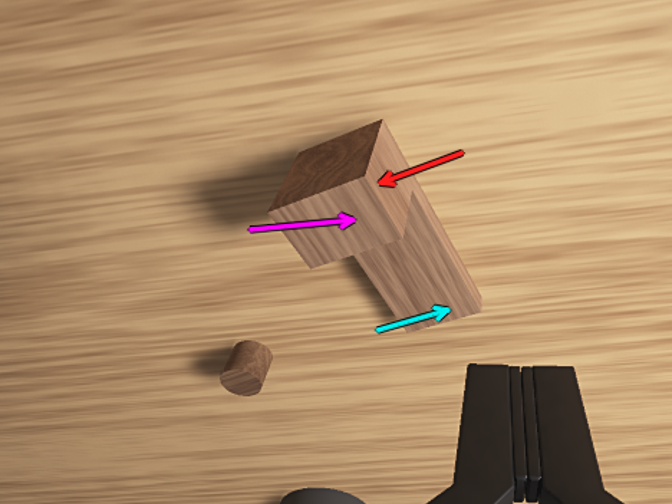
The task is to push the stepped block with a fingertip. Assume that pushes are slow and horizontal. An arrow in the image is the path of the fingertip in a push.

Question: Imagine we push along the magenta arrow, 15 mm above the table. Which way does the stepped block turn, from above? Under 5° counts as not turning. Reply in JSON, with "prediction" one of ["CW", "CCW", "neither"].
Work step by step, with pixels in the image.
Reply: The push goes from (250, 229) to (352, 220).
In the image, it goes mostly right.
The center of mass is at (375, 222). Projected to the push's height, it's at (376, 216).
The push's line passes through the center of mass.
Pushing right, through the center of mass, slides it with almost no turn.
Answer: {"prediction": "neither"}
